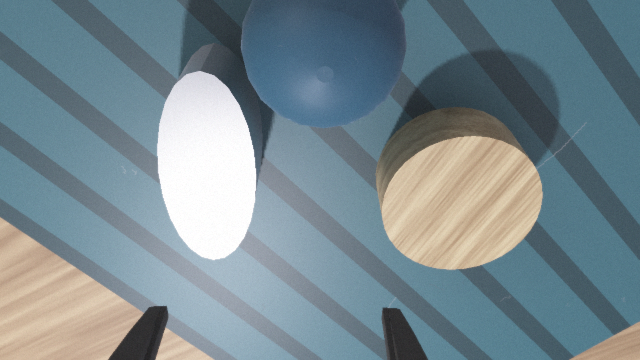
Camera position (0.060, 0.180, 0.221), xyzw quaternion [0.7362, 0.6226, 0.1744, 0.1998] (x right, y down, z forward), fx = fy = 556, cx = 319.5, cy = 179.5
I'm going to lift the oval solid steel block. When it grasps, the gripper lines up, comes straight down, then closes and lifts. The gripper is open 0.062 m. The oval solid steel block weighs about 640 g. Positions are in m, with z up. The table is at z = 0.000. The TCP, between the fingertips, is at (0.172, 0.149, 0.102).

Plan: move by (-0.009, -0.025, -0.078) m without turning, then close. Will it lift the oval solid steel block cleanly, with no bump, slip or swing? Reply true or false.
true

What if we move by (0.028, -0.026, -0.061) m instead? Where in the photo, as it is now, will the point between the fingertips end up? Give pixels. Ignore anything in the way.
(236, 263)

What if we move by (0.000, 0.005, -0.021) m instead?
(295, 263)

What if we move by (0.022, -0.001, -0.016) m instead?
(287, 326)

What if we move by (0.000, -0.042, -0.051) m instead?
(172, 229)
